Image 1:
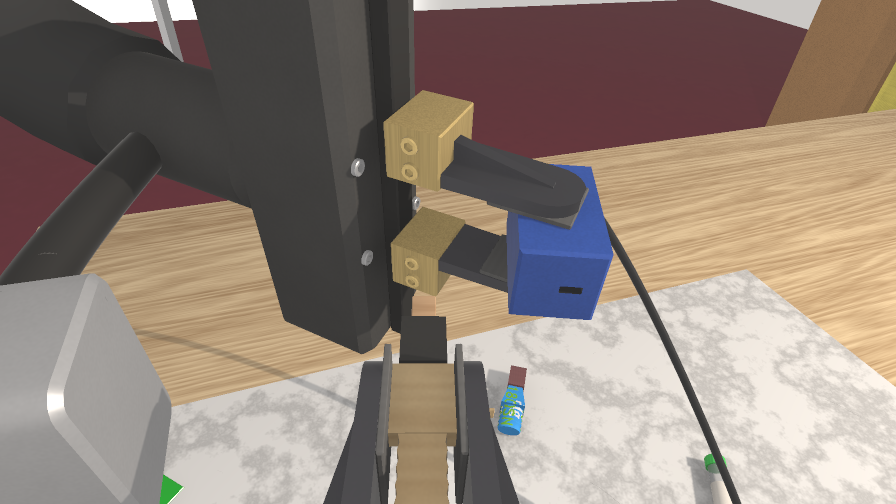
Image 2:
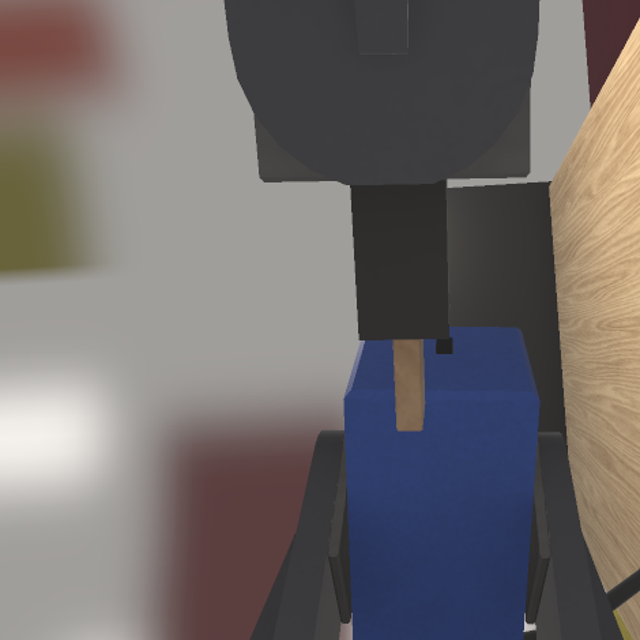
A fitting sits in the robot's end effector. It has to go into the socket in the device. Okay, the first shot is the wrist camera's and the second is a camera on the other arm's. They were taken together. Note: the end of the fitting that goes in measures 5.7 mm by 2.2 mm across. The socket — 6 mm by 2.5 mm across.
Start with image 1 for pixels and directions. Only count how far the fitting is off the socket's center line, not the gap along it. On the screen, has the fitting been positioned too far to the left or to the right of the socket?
It has been positioned too far to the left.
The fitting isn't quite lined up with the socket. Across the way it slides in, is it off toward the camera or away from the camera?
toward
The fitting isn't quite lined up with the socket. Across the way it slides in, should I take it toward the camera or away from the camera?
away
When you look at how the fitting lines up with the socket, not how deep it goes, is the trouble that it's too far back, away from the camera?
No
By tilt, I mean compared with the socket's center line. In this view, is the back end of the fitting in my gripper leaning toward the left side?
No
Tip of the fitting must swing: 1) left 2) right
2
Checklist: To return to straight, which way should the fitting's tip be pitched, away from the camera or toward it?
The tip should be pitched 2° toward the camera.
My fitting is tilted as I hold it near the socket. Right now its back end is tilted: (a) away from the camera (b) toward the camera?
b
